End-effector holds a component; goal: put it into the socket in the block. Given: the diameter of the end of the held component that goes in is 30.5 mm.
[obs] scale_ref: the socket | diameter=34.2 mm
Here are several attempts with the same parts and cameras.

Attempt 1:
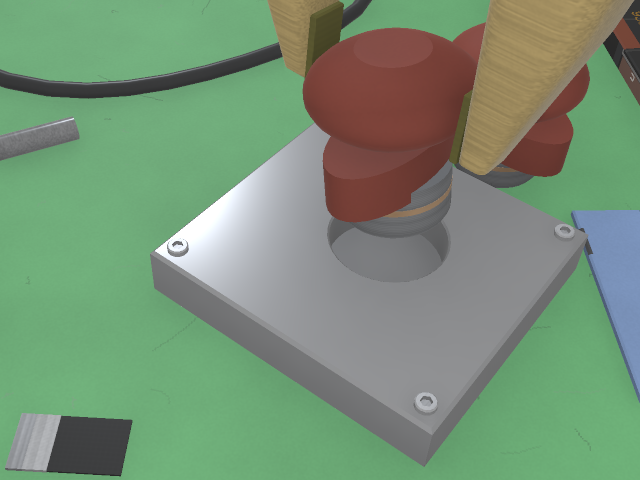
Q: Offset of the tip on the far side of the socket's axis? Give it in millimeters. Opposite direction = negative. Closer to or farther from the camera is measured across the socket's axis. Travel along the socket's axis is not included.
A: -0.9
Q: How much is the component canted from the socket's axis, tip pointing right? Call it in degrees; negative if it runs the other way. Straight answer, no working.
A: 7
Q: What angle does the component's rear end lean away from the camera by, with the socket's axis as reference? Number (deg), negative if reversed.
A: 4
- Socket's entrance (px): (388,235)
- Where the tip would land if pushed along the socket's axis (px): (389,238)
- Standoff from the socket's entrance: 13.6 mm

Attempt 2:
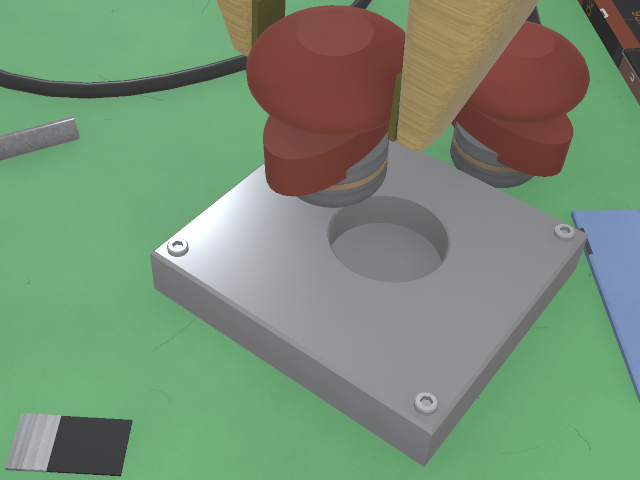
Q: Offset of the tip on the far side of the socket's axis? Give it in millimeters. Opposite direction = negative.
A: 11.8
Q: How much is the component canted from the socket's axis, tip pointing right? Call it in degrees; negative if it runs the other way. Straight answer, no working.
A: 2
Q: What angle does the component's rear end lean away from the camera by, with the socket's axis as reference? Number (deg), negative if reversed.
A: -3
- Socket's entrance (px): (388,235)
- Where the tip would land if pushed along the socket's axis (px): (330,200)
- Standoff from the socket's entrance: 11.8 mm
